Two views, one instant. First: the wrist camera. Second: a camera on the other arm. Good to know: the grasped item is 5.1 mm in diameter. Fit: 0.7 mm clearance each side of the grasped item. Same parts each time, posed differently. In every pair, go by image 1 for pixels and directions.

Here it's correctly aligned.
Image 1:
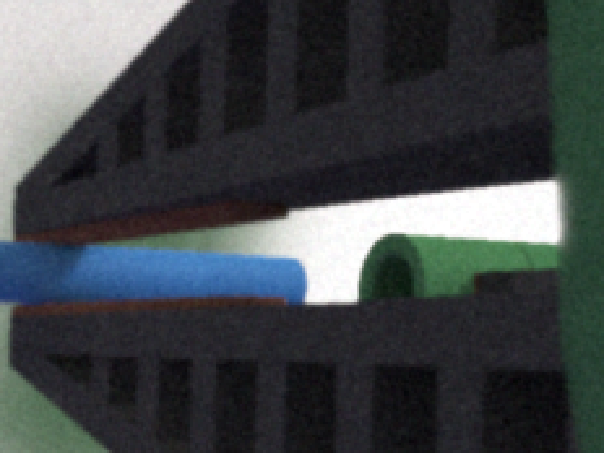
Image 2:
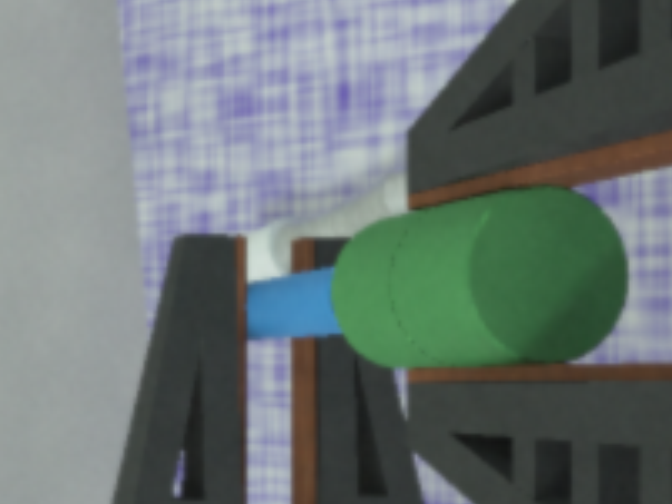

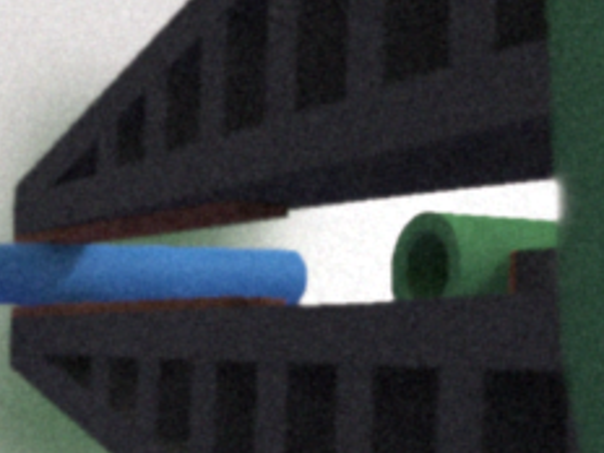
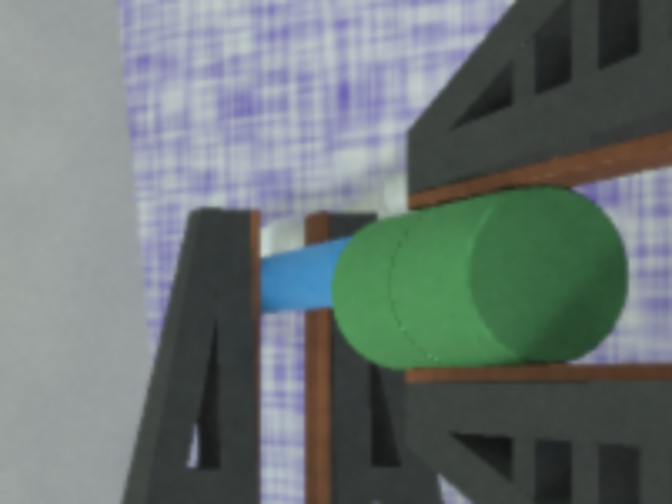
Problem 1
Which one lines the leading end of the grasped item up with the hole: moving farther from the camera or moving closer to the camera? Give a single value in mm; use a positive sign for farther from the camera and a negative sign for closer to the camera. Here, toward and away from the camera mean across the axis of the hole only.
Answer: -2.2
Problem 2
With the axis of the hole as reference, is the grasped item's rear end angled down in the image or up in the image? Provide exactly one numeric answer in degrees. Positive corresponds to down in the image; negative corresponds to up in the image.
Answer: 2
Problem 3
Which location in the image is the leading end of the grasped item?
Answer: [295, 278]

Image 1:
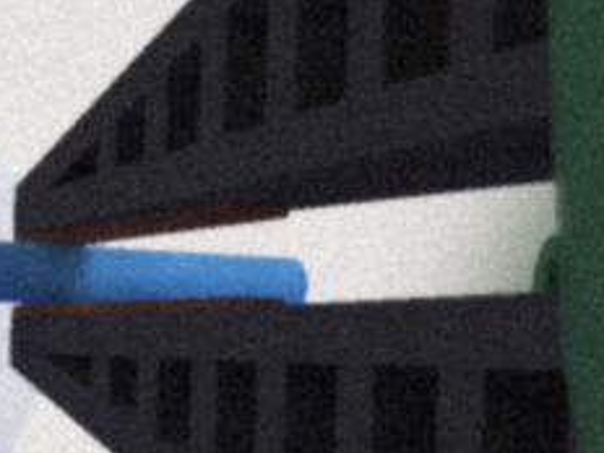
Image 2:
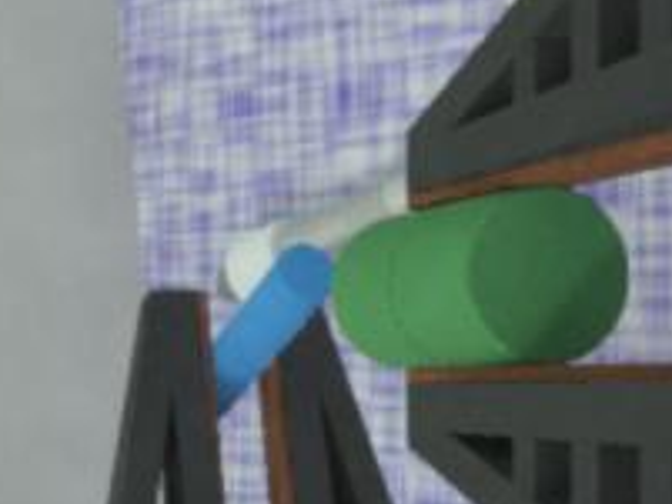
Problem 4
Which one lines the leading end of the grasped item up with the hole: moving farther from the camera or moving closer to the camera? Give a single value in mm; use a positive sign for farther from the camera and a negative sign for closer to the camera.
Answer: -2.6
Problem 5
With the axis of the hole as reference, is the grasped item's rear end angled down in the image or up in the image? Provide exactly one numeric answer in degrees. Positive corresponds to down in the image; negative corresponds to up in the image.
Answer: 0
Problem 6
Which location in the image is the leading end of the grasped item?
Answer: [295, 286]

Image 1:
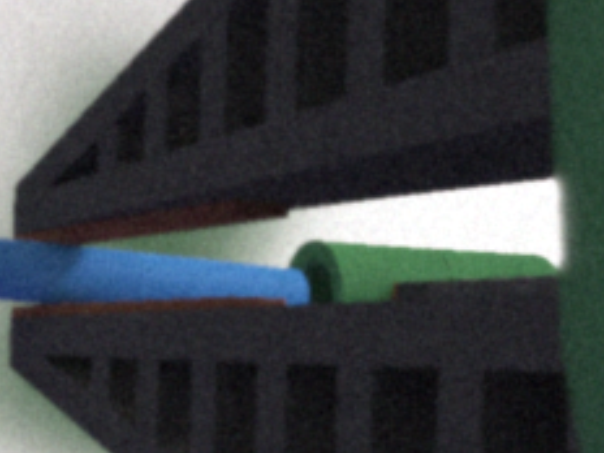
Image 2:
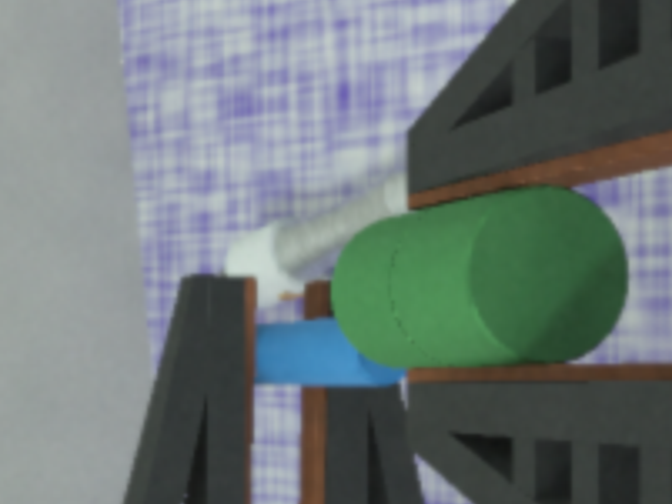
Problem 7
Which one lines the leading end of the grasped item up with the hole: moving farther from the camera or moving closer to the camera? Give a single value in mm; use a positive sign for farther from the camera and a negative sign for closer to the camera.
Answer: 3.9
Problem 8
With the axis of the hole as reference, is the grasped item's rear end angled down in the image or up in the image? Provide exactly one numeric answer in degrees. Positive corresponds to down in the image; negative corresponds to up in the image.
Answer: -3
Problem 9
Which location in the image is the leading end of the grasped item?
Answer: [295, 298]

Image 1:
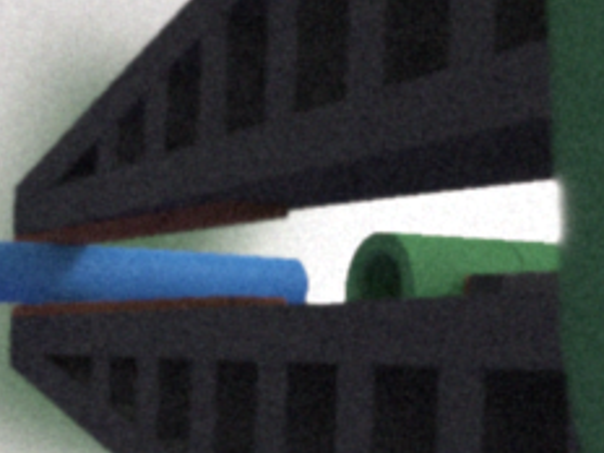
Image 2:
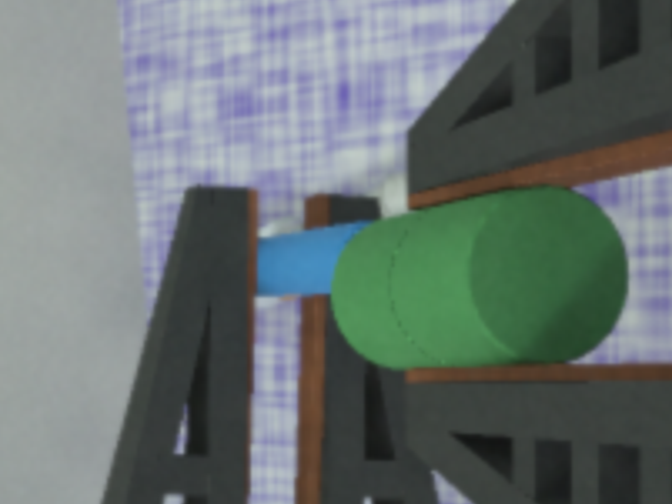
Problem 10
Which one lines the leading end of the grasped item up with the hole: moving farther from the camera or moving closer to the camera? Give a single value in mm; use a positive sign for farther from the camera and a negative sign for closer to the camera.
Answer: -2.9
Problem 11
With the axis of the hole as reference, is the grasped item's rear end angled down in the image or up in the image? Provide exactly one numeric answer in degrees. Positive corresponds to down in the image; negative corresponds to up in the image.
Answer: 0
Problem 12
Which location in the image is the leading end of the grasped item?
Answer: [296, 287]
